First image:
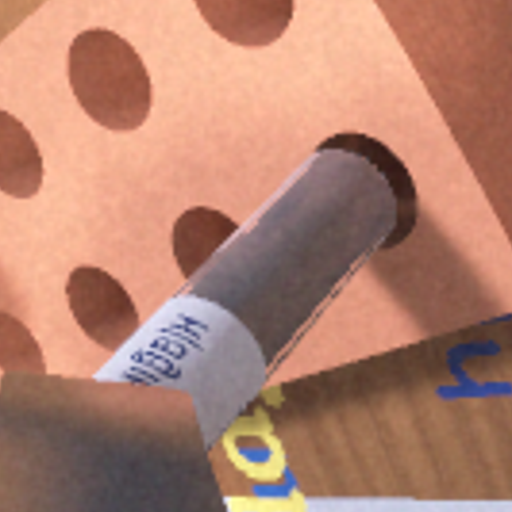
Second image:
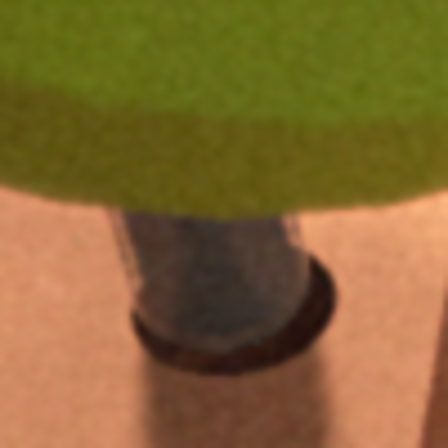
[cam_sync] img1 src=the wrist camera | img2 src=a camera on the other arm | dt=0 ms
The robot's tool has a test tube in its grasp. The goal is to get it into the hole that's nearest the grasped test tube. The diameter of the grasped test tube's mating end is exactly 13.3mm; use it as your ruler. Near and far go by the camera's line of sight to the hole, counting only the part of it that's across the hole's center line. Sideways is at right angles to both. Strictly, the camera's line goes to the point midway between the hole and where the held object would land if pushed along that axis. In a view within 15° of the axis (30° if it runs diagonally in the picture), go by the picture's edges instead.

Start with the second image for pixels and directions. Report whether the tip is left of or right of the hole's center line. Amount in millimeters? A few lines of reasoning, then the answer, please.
Tip at (223, 289), hole at (234, 305)
Gap along the axis ≈ 1.0 mm
Pushed straight in, it lands at (225, 300)
Its miss has a component of 7.8 px left
Scale that way ≈ 13.5 px/mm
Offset = 7.8 / 13.5 = 0.6 mm
Final answer: 0.6 mm left
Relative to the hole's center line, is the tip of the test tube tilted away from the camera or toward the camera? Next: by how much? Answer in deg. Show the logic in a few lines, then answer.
If it were straight, the test tube would be seen about 50° from end-on
It's seen about 42° from end-on
Its back end leans 50 - 42 = 8° toward the camera, so its tip points away from the camera
Final answer: 8° away
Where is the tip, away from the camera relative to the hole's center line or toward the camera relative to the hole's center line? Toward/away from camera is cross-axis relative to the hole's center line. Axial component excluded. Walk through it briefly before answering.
The second image: tip at (223, 289), hole at (234, 305)
The first image: tip at (350, 193), hole at (361, 191)
Let g be the gap along the axis, d the offset away from the second image's camera, and s the offset to the right in the second image
s ≈ -0.6 mm
In the second image it looks 1.3 mm out along the axis: 0.76 g + 0.65 d = 1.3
In the first image it looks -0.7 mm across the axis (down is positive): -0.99 d - 0.12 s = -0.7
Solving: g = 1.0 mm, d = 0.8 mm
Final answer: away
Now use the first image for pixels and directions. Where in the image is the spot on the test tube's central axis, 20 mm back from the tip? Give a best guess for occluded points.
(267, 286)
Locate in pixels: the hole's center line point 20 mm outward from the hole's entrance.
(267, 262)
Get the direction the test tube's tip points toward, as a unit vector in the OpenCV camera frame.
[0.60, -0.61, 0.52]
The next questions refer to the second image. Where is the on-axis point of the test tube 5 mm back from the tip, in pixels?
(211, 244)
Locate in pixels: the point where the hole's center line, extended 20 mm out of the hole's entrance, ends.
(193, 84)
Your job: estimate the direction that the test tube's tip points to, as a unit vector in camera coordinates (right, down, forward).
[0.10, 0.50, 0.86]
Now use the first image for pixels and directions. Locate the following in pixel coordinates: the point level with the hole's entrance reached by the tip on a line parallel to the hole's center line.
(355, 189)
